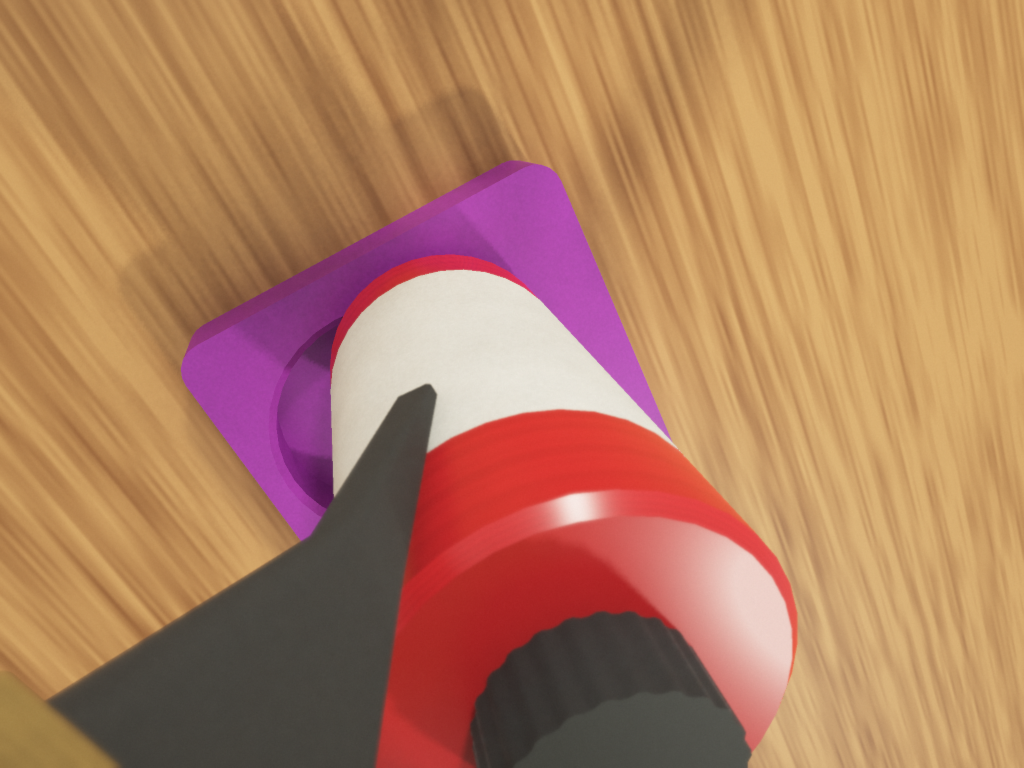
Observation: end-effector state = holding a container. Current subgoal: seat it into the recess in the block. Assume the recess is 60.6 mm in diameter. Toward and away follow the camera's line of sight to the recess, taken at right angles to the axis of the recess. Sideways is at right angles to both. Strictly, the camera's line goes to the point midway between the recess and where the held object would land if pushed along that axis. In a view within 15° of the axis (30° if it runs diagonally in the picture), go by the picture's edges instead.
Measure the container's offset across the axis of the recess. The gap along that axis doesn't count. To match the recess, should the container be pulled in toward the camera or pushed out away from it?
Pushed out
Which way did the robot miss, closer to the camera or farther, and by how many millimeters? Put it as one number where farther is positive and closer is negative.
-10.6 mm
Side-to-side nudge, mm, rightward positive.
-17.6 mm
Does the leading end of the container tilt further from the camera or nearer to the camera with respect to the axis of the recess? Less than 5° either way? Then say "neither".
neither
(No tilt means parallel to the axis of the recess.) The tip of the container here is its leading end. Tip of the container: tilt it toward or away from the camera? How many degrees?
Away, 2°
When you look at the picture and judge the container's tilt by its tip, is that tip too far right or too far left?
The tip is too far right.
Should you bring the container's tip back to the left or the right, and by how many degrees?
The left, 4°
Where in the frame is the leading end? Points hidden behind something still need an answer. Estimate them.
[445, 363]
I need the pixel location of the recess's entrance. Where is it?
[398, 424]
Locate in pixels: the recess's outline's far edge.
[445, 513]
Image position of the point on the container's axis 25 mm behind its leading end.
[461, 402]
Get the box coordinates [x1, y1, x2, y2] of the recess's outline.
[277, 311, 510, 527]
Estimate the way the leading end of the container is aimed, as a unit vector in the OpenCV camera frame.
[-0.23, -0.38, 0.90]
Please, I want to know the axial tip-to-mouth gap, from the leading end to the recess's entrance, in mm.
3.1 mm
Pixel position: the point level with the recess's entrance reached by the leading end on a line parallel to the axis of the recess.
[442, 359]
